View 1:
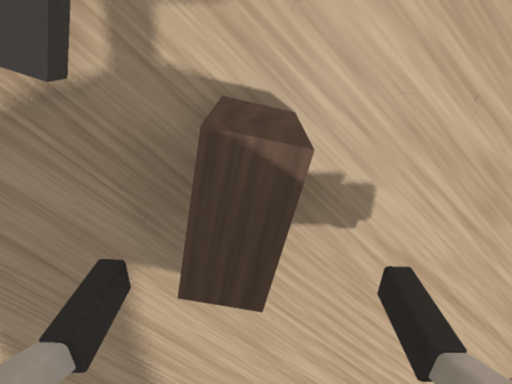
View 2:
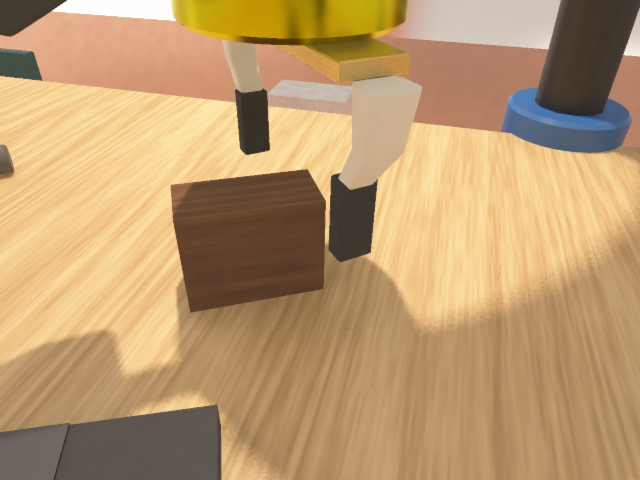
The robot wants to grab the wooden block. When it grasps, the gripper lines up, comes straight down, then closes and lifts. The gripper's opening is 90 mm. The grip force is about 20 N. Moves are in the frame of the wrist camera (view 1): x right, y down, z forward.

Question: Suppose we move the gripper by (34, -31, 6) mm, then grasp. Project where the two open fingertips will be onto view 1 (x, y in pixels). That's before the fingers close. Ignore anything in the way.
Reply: (225, 187) and (462, 192)

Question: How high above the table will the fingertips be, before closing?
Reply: 18 mm

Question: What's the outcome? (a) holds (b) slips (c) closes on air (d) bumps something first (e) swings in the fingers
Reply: d

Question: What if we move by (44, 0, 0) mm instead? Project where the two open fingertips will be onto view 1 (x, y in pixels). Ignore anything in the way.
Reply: (251, 274) and (502, 280)
